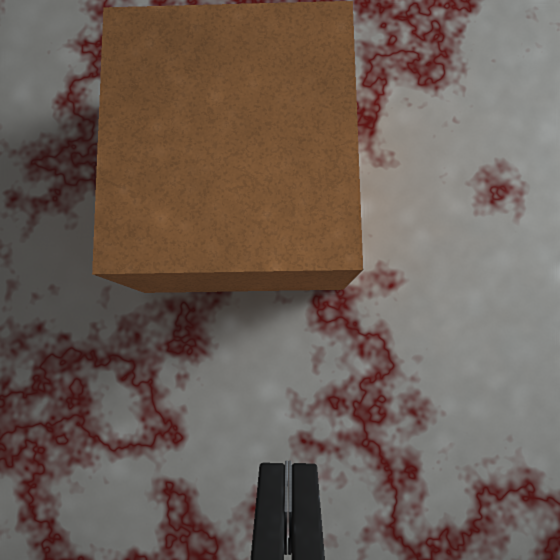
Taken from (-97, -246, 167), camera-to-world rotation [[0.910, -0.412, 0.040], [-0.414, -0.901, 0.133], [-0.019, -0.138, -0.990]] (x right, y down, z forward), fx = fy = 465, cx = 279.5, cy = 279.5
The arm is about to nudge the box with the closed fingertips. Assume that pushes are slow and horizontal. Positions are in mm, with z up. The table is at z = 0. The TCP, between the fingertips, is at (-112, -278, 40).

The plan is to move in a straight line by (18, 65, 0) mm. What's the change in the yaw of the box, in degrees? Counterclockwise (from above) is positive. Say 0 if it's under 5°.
0

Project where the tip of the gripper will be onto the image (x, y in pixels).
(248, 229)

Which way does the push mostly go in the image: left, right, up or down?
up

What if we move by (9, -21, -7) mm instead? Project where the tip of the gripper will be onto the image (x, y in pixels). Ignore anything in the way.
(350, 532)

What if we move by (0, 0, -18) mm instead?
(288, 462)

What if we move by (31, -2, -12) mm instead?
(390, 427)
